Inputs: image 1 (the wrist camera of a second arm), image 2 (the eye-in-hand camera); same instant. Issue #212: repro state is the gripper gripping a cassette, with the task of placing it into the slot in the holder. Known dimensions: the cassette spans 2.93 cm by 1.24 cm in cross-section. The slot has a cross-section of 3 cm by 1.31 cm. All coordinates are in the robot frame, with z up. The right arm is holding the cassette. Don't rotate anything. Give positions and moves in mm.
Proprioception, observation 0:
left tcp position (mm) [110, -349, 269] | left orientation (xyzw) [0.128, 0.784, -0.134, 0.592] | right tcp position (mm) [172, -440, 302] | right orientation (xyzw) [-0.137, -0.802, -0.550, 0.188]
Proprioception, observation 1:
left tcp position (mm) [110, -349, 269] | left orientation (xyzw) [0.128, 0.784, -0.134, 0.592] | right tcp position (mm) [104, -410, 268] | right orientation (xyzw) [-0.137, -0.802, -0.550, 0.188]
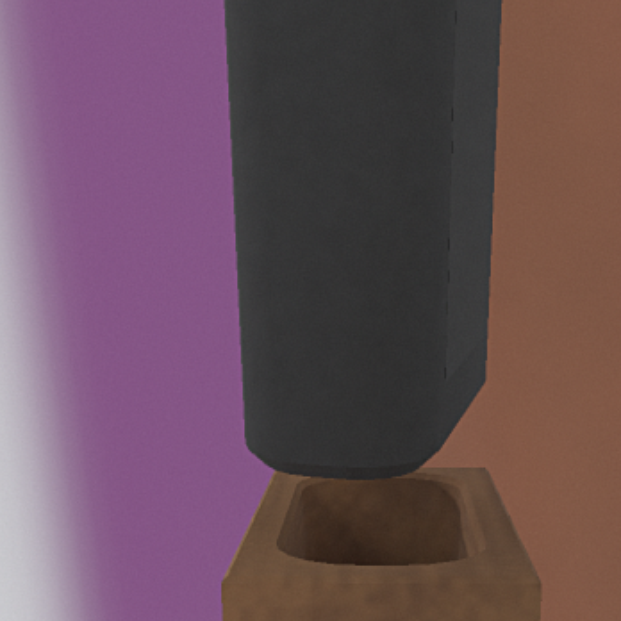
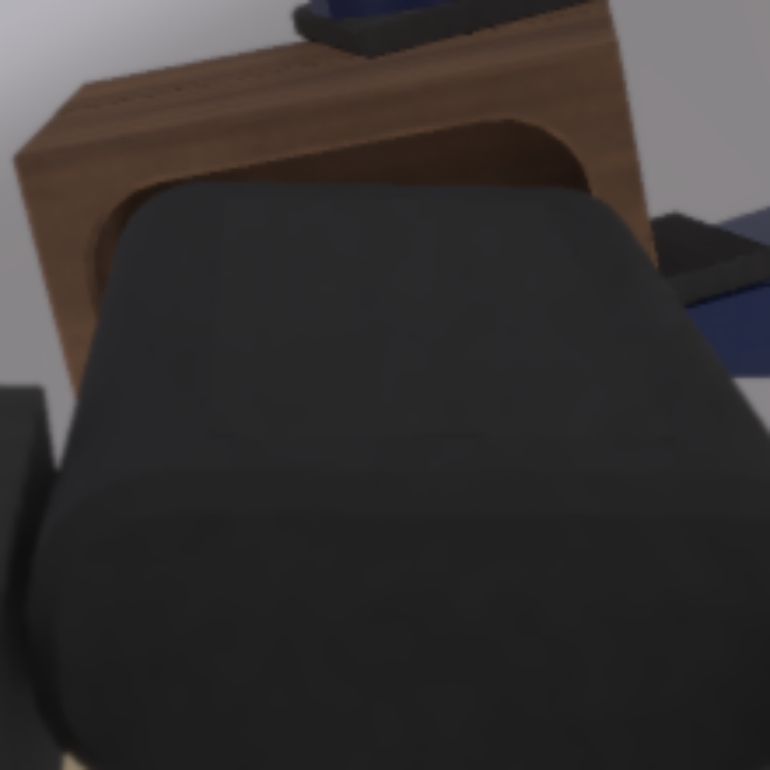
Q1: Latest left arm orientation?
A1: [0.128, 0.784, -0.134, 0.592]
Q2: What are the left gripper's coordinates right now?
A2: [110, -349, 269]
